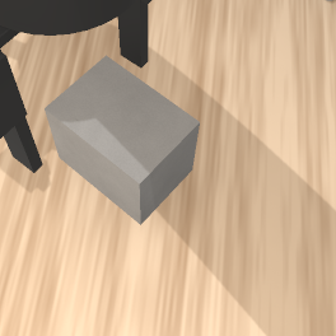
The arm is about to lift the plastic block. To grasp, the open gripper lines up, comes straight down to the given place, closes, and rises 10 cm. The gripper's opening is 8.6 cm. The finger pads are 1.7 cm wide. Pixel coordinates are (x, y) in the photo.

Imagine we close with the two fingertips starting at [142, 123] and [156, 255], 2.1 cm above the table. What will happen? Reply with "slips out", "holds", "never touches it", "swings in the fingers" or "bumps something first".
bumps something first
